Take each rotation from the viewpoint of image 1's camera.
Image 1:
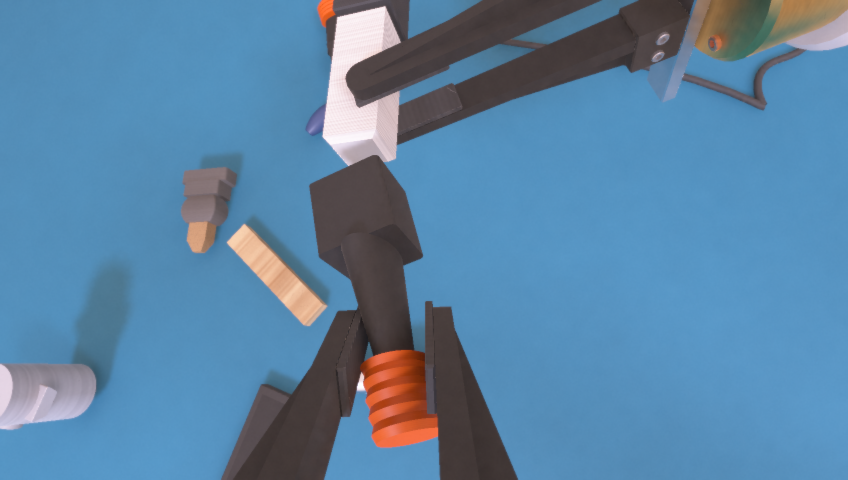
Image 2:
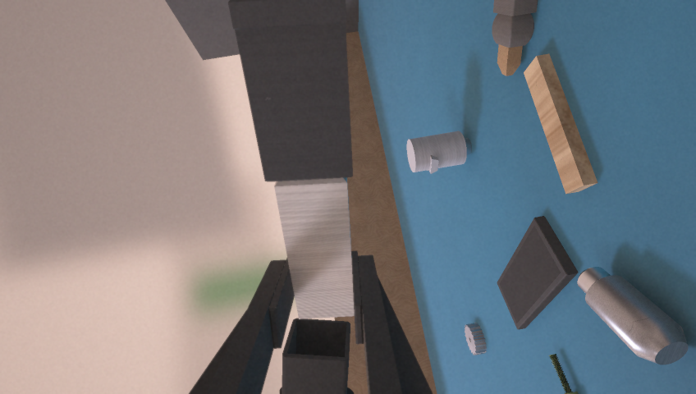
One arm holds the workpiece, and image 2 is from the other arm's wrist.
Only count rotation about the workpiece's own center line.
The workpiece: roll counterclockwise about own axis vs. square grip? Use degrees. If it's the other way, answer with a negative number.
19
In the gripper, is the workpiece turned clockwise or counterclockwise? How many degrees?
Counterclockwise, 19°
